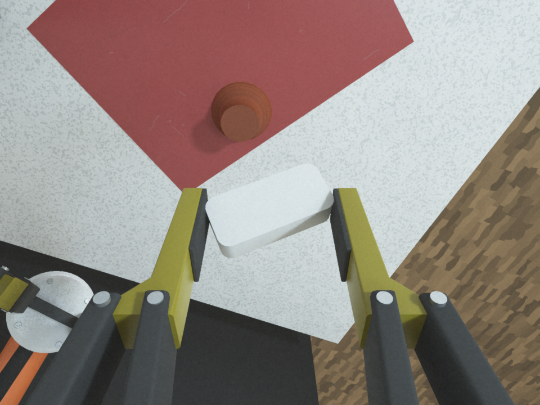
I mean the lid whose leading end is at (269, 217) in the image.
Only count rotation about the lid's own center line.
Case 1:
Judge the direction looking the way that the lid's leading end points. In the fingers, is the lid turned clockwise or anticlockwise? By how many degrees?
23 deg anticlockwise
